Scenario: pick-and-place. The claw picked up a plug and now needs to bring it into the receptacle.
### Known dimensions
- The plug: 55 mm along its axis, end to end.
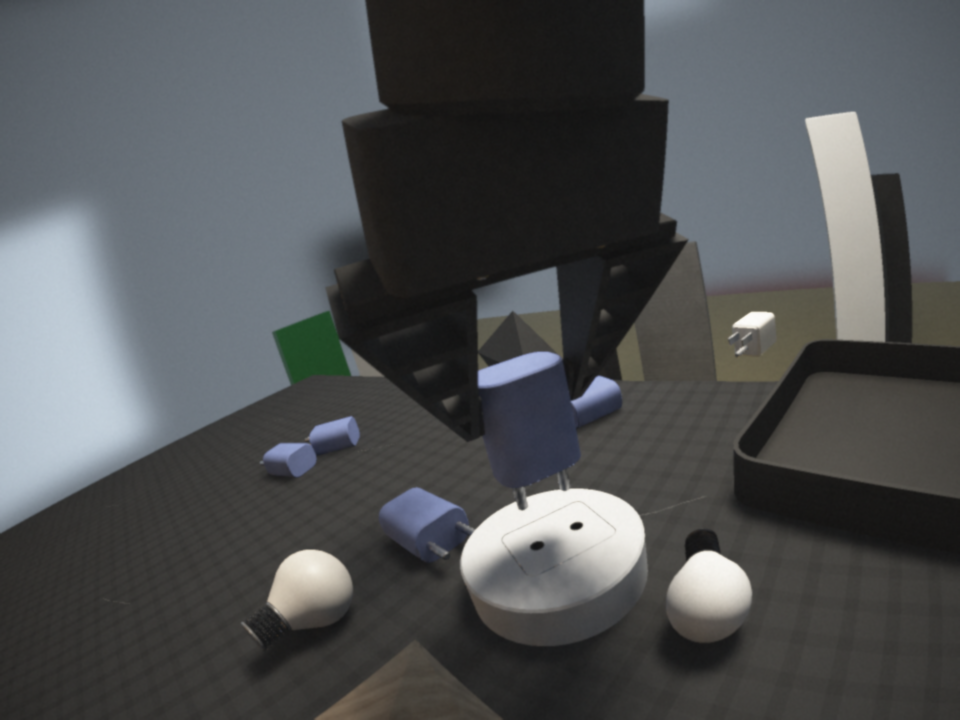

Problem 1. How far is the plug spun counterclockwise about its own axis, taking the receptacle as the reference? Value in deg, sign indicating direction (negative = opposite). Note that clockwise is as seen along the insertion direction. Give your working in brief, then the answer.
Across its tip, its midline runs from [518, 510] to [570, 487]
Matched to the receptacle, that would run from [518, 510] to [570, 487]
So it's rolled about 0°
Final answer: 0

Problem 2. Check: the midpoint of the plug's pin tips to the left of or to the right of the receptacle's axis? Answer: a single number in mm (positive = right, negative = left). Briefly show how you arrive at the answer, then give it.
Tip at [544, 498], receptacle at [557, 535]
Gap along the axis ≈ 21.0 mm
Pushed straight in, it lands at [554, 538]
Its miss has a component of 2.7 px left
Scale that way ≈ 2.4 px/mm
Offset = 2.7 / 2.4 = 1.1 mm
Final answer: -1.1

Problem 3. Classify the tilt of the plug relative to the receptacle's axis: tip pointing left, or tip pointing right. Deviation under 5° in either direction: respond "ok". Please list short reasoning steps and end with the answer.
Tip at [544, 498]
50 mm back along its center line: [517, 381]
If it were straight, that would be at [514, 382]
The difference has a component of 2.8 px right
At about 2.85 px/mm, that's 2.8 / 2.85 = 1.0 mm
Its top leans asin(1.0 / 50) = 1° that way, so its tip points left
Final answer: ok

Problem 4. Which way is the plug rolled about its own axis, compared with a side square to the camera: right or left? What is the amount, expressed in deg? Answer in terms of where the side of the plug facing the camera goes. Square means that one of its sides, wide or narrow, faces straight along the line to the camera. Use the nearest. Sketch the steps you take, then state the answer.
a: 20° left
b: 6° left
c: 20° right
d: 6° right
Across its tip, its midline runs from [518, 510] to [570, 487]
Square to the camera, that would run from [516, 505] to [573, 491]
So it's rolled about 20° right
Final answer: c

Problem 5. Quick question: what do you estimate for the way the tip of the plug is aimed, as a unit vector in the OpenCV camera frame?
[0.25, 0.94, 0.24]

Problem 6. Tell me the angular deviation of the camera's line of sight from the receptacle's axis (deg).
51
